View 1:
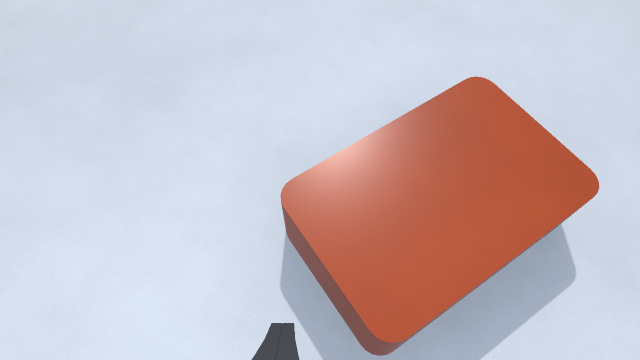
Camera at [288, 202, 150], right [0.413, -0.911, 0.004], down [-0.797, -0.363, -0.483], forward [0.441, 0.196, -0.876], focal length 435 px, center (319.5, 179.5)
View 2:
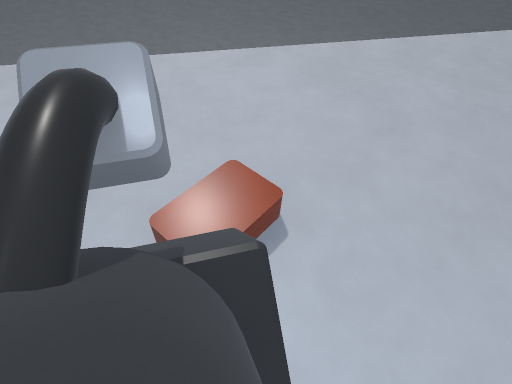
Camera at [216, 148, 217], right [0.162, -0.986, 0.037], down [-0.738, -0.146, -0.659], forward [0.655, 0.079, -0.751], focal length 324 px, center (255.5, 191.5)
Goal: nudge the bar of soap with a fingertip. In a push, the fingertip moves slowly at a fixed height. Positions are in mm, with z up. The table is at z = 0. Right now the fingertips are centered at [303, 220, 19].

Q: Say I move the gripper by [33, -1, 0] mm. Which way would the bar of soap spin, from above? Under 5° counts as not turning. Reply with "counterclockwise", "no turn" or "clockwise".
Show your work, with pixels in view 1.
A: The push goes from [283, 336] to [332, 240].
In view 1, it goes mostly up.
The center of mass is at [431, 206]. Projected to the push's height, it's at [435, 199].
The push's line passes left of the center of mass.
Pushing up, left of the center of mass, turns it clockwise.
Answer: clockwise
